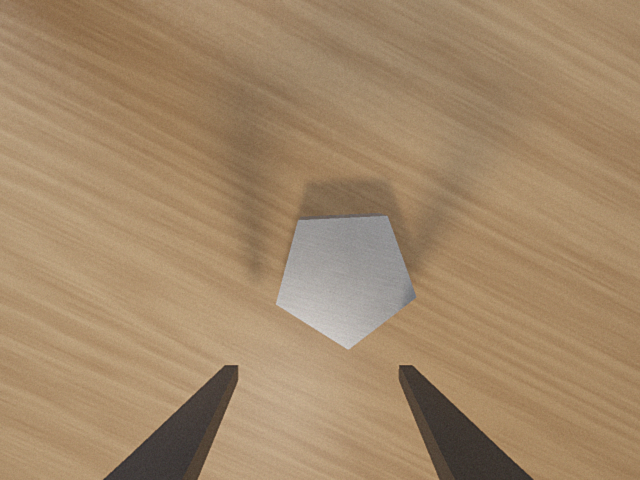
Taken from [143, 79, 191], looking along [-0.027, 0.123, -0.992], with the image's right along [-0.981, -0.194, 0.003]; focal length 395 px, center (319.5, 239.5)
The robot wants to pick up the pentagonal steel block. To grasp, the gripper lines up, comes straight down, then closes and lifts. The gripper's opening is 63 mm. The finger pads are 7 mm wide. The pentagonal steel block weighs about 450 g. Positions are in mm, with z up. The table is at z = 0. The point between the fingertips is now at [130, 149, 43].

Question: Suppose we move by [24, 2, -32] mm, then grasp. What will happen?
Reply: A finger hits the pentagonal steel block on the way in.
